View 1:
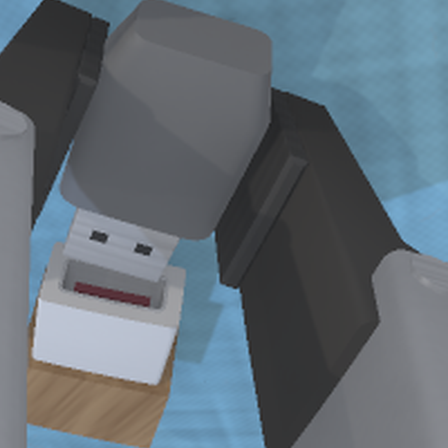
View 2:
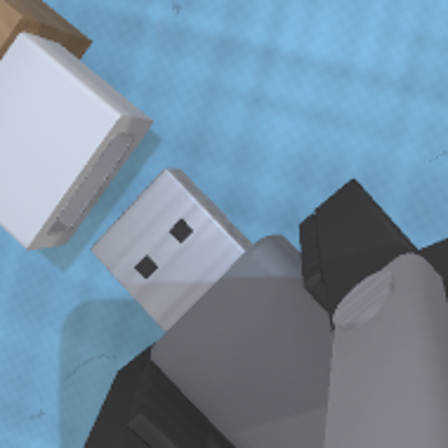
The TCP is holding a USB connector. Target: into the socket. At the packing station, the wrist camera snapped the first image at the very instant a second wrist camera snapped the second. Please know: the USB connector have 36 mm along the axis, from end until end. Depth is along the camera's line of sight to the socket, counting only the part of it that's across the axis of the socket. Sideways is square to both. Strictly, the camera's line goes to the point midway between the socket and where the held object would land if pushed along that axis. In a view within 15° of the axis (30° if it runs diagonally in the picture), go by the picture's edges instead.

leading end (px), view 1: (112, 256)
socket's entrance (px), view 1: (114, 284)
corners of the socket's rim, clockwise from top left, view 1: (69, 258), (166, 279), (161, 310), (60, 289)
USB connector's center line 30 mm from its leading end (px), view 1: (186, 81)
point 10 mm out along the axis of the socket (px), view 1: (125, 235)
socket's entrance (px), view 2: (91, 184)
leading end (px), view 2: (134, 208)
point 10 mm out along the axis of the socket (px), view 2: (162, 244)
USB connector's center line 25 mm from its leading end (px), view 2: (303, 384)
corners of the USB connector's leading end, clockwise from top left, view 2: (165, 166), (179, 167), (105, 246), (88, 249)
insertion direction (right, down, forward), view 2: [-0.78, -0.59, 0.21]
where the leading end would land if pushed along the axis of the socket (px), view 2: (97, 177)
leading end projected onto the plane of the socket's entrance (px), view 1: (107, 280)
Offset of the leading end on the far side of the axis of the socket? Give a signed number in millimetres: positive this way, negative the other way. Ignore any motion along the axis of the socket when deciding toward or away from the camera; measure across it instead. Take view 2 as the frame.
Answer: 0.1
